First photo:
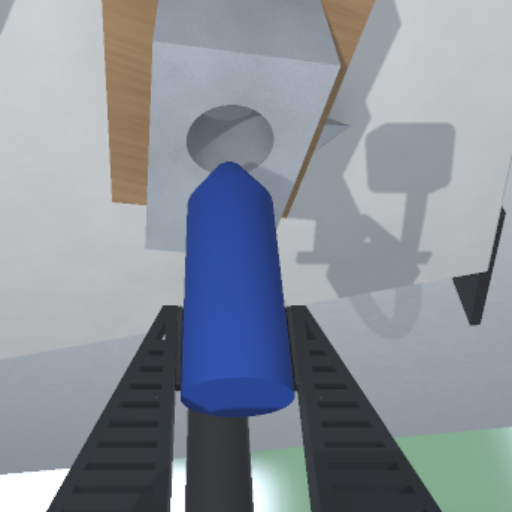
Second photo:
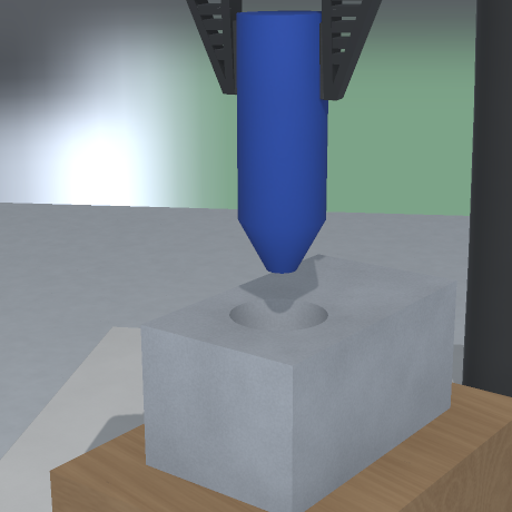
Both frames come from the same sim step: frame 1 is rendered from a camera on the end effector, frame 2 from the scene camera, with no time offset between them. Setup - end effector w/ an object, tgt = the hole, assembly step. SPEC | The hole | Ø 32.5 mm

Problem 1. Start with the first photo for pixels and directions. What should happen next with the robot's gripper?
It's lined up and straight, so guide it straight in.
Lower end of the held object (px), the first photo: (228, 172)
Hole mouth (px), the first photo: (229, 142)
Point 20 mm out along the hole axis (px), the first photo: (231, 180)
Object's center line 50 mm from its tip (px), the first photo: (233, 293)
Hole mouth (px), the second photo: (278, 314)
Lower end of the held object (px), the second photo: (281, 269)
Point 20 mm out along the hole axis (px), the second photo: (278, 255)
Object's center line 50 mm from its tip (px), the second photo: (282, 115)
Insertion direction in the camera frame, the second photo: [0.02, 0.96, 0.28]
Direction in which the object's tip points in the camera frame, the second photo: [0.01, 0.96, 0.28]
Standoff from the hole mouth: 15.5 mm
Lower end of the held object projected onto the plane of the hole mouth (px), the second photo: (281, 314)
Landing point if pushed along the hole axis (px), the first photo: (227, 143)
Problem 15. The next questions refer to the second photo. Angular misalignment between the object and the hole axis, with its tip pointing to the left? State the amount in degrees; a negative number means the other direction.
0
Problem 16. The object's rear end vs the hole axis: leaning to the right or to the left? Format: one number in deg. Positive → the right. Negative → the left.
0
